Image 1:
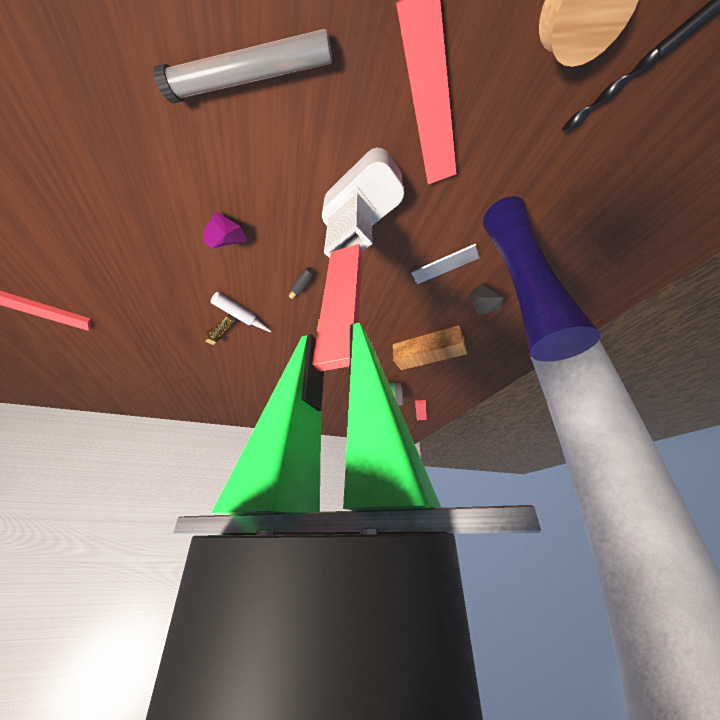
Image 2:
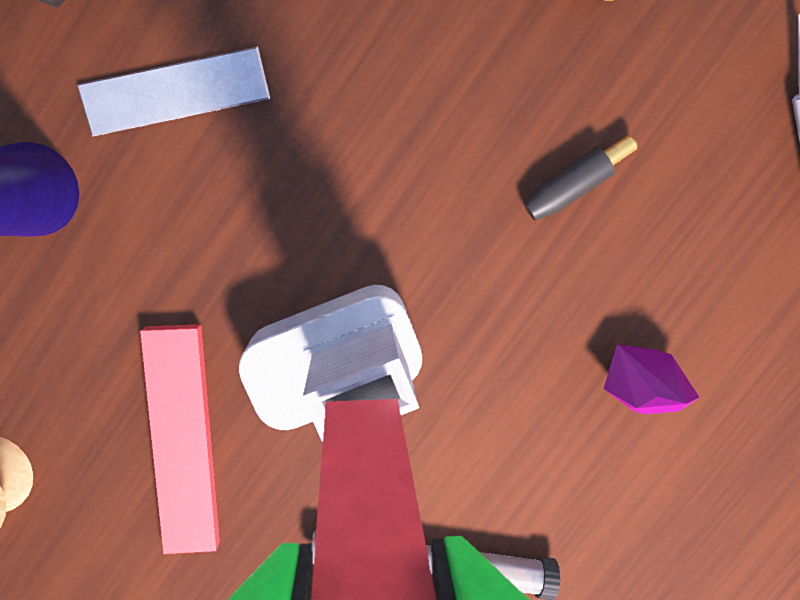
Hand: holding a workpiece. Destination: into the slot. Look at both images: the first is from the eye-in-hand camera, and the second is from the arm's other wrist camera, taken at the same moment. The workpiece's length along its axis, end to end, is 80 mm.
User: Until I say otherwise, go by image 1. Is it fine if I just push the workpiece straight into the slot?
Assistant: No. Roll the workpiece 21 deg counterclockwise, as seen from its back end. Then slide it straight in.
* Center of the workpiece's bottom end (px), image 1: x=346, y=252
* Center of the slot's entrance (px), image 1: x=347, y=248
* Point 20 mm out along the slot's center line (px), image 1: x=346, y=270
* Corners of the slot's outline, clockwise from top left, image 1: x=332, y=253, x=355, y=234, x=363, y=242, x=340, y=260
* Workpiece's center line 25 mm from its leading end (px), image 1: x=343, y=280
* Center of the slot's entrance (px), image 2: x=361, y=402
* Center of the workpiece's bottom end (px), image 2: x=362, y=410
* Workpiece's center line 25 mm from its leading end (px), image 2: x=364, y=459
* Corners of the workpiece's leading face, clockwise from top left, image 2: x=325, y=401, x=397, y=398, x=398, y=420, x=326, y=423
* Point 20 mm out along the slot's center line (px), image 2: x=361, y=433
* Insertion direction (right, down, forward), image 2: [-0.06, -0.20, 0.98]
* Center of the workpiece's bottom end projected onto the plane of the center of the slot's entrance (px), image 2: x=361, y=404
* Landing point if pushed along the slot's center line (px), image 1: x=346, y=247

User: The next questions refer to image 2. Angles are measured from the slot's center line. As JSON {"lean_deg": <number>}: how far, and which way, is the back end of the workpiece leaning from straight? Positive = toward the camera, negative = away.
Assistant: {"lean_deg": -3}
